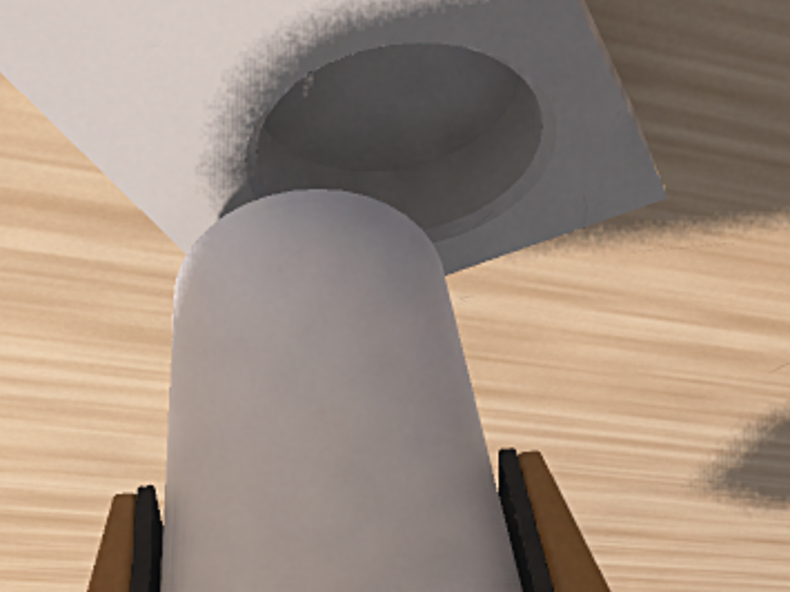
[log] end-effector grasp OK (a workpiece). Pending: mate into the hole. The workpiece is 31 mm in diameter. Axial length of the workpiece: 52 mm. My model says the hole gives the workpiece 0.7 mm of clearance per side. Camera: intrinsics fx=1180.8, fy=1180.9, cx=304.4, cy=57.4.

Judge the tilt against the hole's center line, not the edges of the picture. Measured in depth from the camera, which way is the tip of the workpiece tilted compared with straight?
Away from the camera
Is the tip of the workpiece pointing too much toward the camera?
No
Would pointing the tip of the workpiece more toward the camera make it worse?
No
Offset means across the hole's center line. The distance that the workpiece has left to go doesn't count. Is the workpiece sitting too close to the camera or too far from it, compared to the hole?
Too far
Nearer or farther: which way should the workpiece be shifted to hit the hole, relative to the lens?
Nearer
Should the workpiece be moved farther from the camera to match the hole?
No
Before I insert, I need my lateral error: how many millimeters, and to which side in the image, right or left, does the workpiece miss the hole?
12 mm, left
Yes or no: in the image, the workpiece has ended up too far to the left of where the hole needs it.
Yes
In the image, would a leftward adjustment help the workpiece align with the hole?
No
